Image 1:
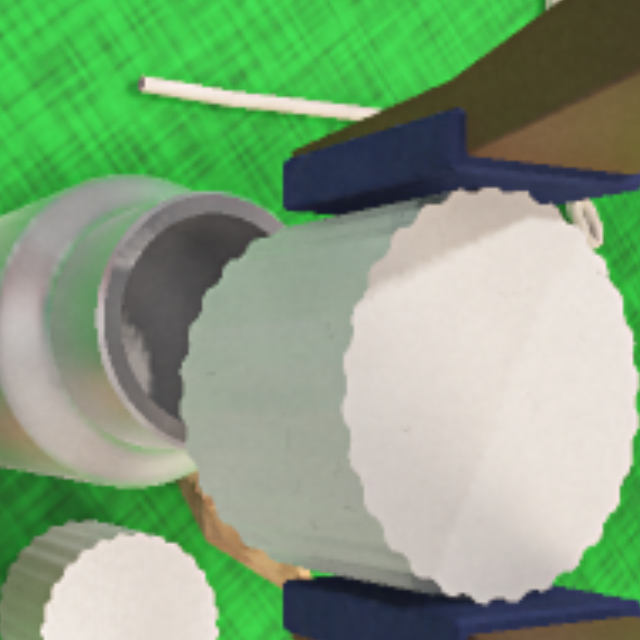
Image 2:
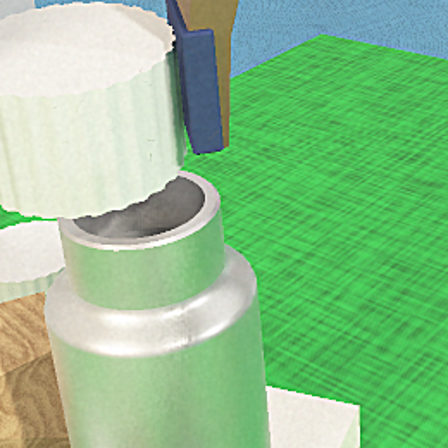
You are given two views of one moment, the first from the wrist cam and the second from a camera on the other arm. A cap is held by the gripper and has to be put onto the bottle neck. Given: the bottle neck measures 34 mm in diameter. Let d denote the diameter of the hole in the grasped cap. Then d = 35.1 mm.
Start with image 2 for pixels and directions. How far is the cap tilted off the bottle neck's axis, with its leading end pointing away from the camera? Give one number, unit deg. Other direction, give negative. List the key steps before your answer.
If it were straight, the cap would be seen about 65° from end-on
It's seen about 59° from end-on
Its tail end leans 65 - 59 = 6° towards the camera, so its leading end points away from the camera
Answer: 6
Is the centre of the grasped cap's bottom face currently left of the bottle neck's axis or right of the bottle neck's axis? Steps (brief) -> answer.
Leading end at [83, 159], bottle neck at [138, 203]
Gap along the axis ≈ 14.4 mm
Pushed straight on, it lands at [93, 223]
Its miss has a component of 47.2 px left
Scale that way ≈ 4.93 px/mm
Offset = 47.2 / 4.93 = 9.6 mm
Answer: Left
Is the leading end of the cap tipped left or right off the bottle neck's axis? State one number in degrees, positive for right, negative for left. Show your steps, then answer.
Leading end at [83, 159]
20 mm back along its center line: [68, 67]
If it were straight, that would be at [67, 63]
The difference has a component of 0.9 px right
At about 5.46 px/mm, that's 0.9 / 5.46 = 0.2 mm
Its tail end leans asin(0.2 / 20) = 1° that way, so its leading end points left
Answer: -1
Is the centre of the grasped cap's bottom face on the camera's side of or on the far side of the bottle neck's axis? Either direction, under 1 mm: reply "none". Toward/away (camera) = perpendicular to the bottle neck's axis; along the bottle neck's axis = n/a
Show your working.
Image 2: leading end at [83, 159], bottle neck at [138, 203]
Image 1: leading end at [323, 396], bottle neck at [218, 321]
Let g be the gap along the axis, d the offset away from image 2's camera, and s the offset to the right in image 2
s ≈ -9.6 mm
In image 2 it looks 10.2 mm out along the axis: 0.88 g + 0.47 d + 0.01 s = 10.2
In image 1 it looks 11.0 mm out along the axis: 0.54 g - 0.84 d + 0.1 s = 11.0
Solving: g = 14.4 mm, d = -5.0 mm
Answer: Camera's side
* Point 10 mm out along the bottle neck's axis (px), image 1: [264, 316]
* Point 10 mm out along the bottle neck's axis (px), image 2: [132, 161]
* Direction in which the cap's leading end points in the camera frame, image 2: [0.05, 0.85, 0.52]
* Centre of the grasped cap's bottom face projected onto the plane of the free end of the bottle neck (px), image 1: [252, 395]
